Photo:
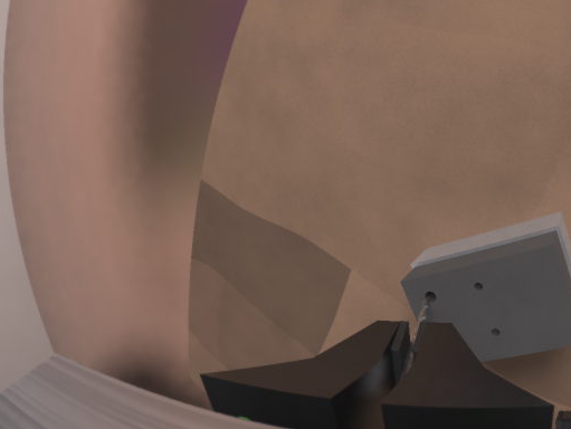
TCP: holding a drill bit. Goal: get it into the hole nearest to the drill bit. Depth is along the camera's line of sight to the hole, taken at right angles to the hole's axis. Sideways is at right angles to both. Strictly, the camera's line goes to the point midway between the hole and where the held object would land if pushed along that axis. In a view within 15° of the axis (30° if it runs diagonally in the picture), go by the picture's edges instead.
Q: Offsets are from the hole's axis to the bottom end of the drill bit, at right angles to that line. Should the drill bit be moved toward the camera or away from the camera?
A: toward the camera
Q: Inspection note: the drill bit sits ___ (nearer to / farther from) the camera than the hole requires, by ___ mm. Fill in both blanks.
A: Farther from, 1.7 mm
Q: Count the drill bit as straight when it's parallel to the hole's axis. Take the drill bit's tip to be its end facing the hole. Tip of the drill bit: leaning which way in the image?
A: Left
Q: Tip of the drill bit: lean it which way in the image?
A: Right
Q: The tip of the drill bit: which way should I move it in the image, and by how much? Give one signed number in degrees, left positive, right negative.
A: -10°
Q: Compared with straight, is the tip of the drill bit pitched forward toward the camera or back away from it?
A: The tip is pitched back away from the camera.
